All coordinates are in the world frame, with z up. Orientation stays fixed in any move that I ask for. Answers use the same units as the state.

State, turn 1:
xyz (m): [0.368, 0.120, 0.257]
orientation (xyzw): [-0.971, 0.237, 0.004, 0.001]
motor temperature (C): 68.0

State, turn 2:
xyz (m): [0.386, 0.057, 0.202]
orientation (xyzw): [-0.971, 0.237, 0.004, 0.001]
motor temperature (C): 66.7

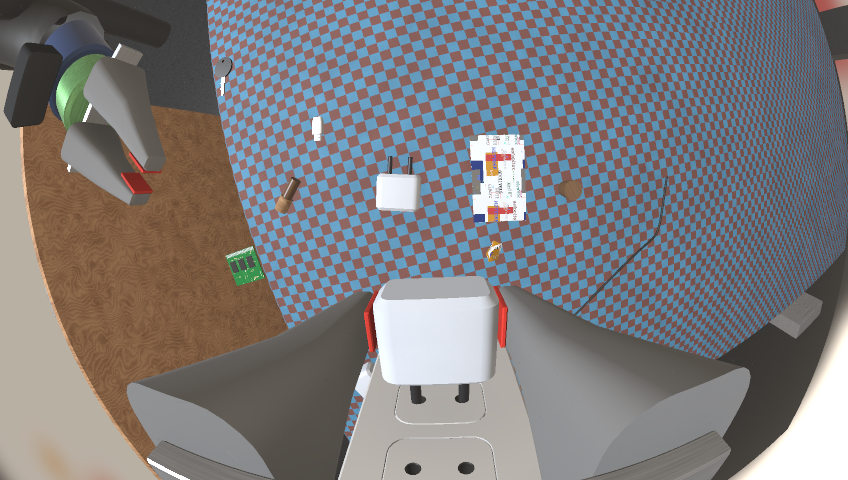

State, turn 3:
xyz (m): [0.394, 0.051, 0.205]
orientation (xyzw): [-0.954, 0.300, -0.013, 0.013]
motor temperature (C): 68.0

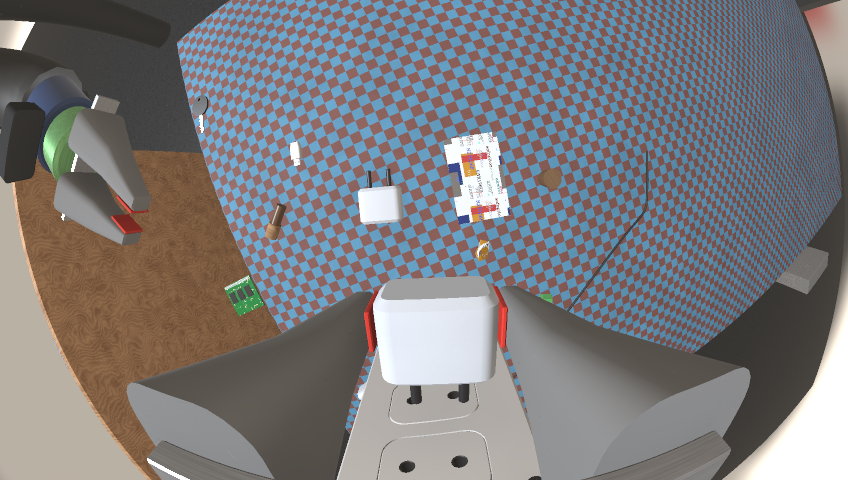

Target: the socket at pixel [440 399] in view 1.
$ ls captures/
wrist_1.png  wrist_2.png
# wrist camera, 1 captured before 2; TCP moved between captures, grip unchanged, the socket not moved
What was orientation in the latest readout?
[-0.954, 0.300, -0.013, 0.013]
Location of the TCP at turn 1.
[0.368, 0.120, 0.257]
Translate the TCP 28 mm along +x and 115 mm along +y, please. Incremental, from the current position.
[0.028, 0.115, 0.000]
